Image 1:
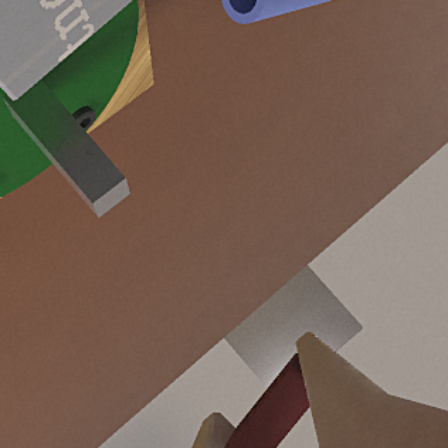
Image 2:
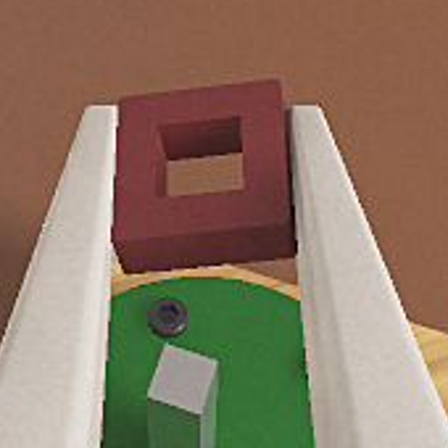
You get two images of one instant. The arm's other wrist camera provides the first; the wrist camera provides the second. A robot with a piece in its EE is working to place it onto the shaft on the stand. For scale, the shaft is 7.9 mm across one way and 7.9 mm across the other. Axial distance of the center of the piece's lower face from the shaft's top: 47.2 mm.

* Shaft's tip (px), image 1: [111, 198]
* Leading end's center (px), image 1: [261, 398]
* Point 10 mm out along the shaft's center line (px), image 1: [144, 237]
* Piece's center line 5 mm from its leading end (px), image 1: [282, 416]
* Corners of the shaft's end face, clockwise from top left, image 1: [92, 203], [125, 178], [130, 193], [98, 218]
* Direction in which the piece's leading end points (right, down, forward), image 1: [-0.78, -0.62, 0.11]
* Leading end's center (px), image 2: [208, 192]
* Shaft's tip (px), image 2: [182, 378]
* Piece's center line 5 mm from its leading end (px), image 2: [201, 165]
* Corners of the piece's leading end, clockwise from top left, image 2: [129, 132], [288, 114], [299, 259], [121, 277]
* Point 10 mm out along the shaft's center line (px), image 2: [182, 344]
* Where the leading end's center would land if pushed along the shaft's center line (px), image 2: [204, 377]
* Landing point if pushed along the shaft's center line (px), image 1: [100, 209]
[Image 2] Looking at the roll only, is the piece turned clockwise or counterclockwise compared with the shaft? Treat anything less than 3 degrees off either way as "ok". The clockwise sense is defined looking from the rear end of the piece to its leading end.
Counterclockwise
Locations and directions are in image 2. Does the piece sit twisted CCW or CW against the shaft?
It sits twisted 19° CCW.
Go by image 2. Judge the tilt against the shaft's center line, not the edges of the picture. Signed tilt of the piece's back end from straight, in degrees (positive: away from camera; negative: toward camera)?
+4°
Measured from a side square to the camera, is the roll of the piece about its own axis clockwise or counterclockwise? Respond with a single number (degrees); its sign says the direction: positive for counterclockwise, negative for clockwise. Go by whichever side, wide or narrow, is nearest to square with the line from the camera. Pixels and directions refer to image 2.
-13
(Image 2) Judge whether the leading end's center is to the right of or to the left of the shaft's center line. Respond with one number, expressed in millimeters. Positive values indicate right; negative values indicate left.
3
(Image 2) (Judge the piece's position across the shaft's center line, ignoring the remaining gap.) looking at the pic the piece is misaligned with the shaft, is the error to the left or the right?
to the right
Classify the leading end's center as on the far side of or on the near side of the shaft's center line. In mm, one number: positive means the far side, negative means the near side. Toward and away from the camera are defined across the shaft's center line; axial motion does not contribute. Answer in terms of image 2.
0
